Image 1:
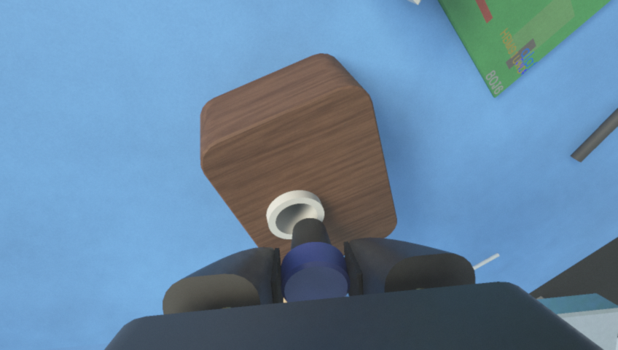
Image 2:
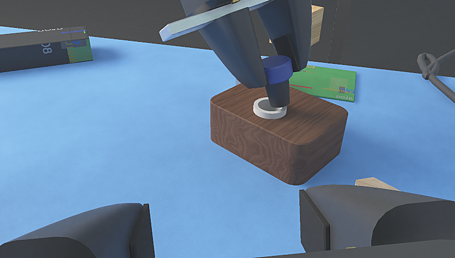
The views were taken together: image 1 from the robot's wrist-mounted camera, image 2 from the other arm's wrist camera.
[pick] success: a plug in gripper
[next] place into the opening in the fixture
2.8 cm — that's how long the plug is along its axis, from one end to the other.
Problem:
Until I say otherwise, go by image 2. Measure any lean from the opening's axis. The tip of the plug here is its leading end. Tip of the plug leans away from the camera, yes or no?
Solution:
No

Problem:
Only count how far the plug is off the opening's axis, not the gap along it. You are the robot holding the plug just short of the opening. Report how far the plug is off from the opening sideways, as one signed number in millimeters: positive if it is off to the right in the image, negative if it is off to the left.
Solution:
+6.0 mm

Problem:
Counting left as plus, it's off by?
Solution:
-6.0 mm

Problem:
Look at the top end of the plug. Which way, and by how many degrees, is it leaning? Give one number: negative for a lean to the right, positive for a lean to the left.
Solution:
+14°

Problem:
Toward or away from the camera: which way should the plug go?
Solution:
Away from the camera

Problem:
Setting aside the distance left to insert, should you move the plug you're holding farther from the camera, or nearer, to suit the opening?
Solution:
Farther

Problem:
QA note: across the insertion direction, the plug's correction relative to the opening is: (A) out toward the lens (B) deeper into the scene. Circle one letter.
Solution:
B
